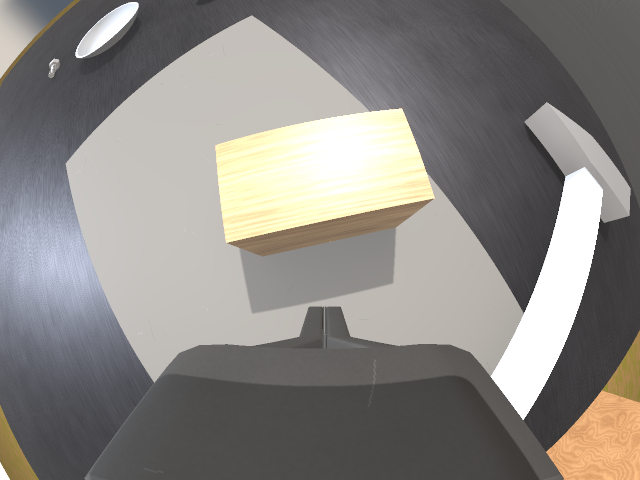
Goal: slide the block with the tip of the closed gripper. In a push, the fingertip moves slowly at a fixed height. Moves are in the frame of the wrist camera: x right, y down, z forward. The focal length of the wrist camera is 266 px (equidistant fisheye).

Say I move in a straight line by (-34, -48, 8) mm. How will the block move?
It slides, and turns clockwise by about 30° (seen from above).

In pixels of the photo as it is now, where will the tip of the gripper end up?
(248, 209)

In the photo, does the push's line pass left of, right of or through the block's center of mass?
Left of it

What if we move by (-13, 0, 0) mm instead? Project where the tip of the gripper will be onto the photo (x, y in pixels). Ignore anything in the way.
(294, 320)

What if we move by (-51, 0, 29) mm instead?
(231, 302)

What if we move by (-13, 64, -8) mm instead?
(297, 445)

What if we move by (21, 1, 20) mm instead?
(366, 310)

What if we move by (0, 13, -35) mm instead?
(326, 390)
